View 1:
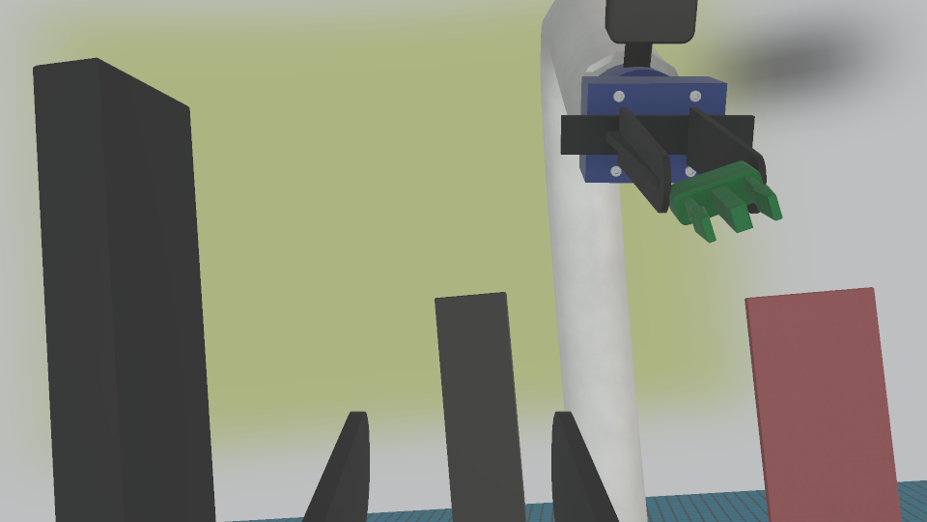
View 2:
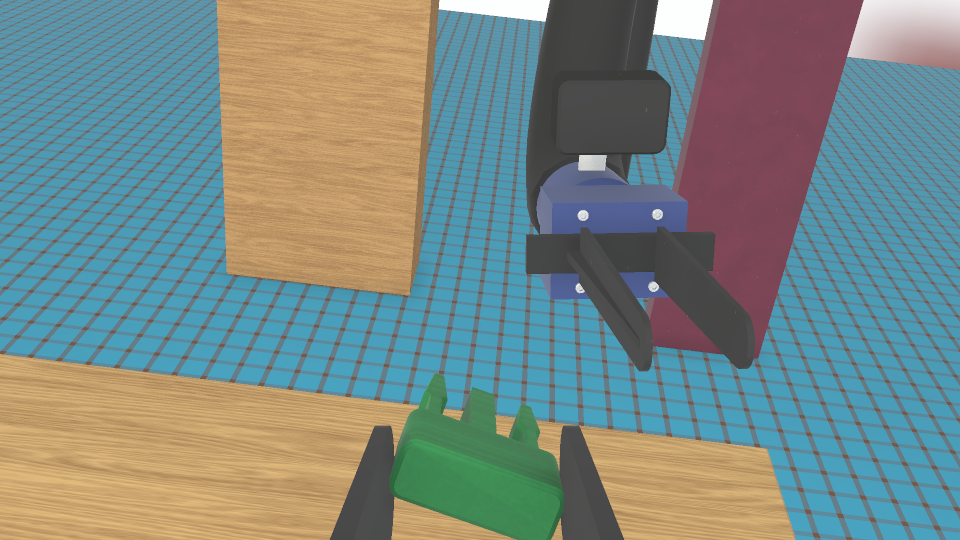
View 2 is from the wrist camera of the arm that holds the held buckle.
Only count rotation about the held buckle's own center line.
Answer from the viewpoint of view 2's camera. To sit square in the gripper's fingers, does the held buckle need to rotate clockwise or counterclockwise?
counterclockwise
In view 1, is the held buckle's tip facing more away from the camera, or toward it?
toward
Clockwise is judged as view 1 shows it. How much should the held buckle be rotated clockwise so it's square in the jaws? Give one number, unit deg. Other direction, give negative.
20
